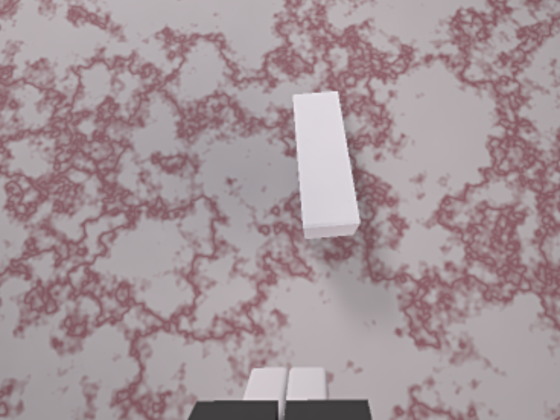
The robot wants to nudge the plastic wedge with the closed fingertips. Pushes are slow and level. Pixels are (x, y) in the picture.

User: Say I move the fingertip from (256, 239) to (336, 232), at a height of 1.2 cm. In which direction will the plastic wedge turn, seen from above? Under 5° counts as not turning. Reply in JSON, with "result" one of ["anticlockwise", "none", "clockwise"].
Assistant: {"result": "anticlockwise"}
